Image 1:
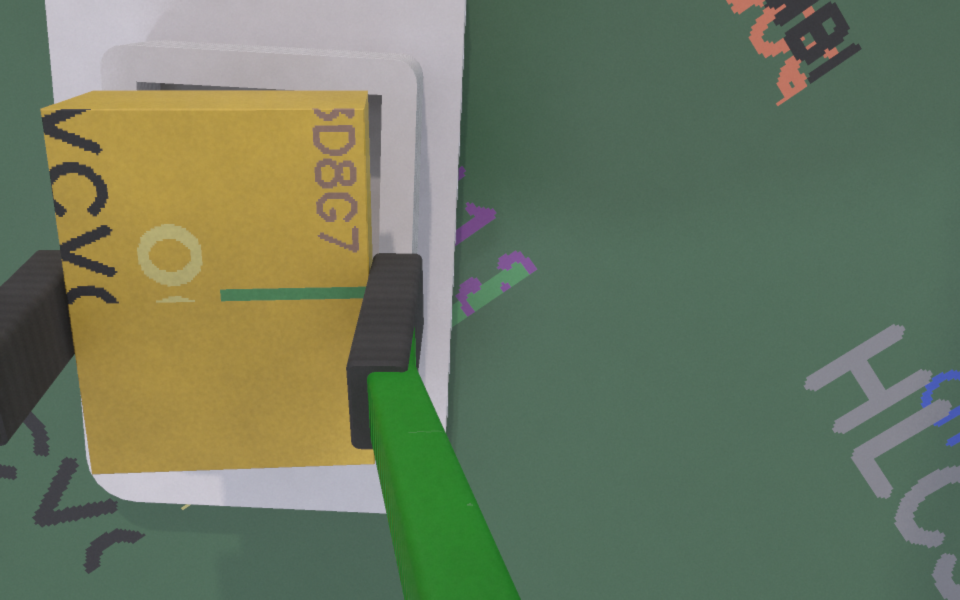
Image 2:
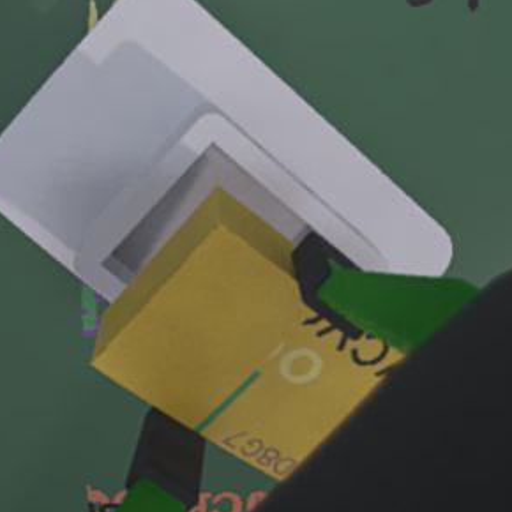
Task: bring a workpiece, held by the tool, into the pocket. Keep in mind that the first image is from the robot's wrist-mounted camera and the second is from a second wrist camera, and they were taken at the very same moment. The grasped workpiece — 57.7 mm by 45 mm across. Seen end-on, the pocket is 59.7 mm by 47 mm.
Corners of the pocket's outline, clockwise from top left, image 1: (136, 81), (381, 94), (376, 381), (154, 370)
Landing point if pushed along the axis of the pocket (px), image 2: (238, 282)
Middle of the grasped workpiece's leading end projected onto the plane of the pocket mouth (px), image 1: (272, 225)
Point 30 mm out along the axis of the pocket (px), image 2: (249, 315)
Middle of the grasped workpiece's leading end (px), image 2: (248, 316)
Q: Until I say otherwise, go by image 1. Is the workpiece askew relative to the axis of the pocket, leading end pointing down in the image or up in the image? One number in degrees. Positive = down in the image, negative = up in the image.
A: 0
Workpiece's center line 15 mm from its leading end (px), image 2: (252, 347)
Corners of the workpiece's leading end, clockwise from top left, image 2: (217, 183), (389, 314), (275, 425), (103, 311)
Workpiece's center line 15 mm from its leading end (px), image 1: (231, 282)
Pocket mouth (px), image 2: (235, 270)
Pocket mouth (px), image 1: (262, 239)
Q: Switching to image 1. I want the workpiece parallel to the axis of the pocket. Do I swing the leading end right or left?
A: Right
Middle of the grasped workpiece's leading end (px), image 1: (244, 256)
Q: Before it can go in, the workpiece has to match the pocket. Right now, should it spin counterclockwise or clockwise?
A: clockwise
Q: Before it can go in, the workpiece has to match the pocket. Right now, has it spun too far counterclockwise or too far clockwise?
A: counterclockwise
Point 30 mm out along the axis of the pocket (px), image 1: (223, 283)
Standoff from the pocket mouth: 23.0 mm
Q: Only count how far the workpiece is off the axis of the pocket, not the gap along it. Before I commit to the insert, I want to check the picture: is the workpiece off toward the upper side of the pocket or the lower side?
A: It's off toward the upper side in the picture.
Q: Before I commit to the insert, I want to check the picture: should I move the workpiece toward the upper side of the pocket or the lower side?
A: Move it toward the lower side in the picture.
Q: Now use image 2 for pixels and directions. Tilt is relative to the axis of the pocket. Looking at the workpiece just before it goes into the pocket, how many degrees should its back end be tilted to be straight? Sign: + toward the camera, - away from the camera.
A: +3°
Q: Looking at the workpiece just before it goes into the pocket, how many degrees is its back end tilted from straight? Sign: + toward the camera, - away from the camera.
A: -3°
